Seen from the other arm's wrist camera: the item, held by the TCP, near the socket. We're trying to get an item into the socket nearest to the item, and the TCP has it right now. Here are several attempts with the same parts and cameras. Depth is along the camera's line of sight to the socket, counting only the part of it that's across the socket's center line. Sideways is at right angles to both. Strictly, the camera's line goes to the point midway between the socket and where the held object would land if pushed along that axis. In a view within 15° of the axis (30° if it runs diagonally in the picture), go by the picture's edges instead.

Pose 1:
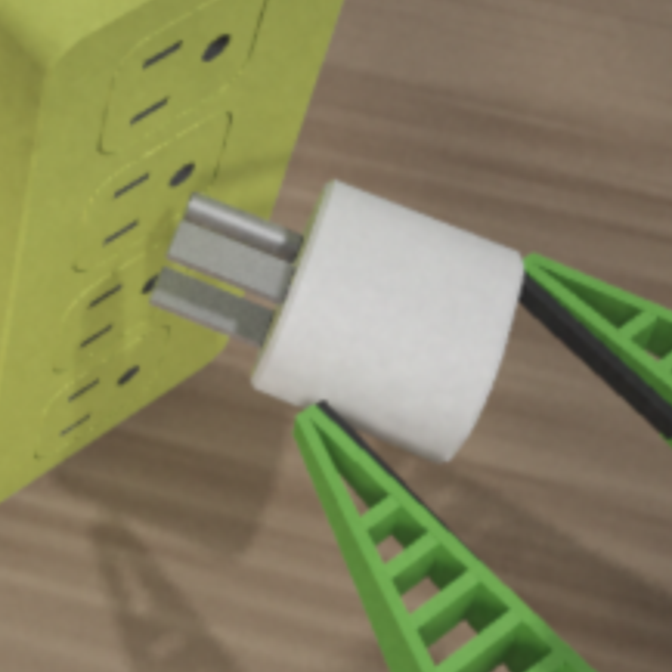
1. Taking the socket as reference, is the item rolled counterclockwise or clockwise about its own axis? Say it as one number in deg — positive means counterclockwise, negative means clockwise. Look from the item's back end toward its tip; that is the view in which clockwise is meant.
-1

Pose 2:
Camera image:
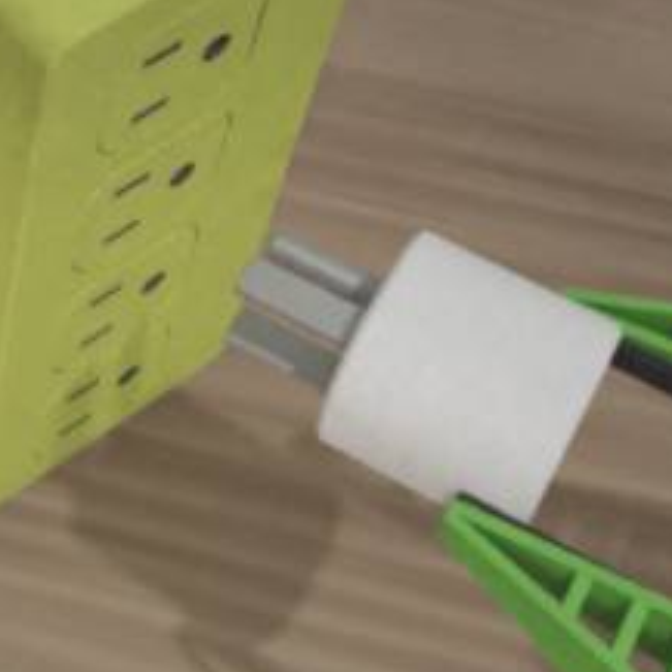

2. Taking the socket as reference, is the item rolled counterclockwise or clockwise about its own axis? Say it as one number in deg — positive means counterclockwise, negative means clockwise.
0
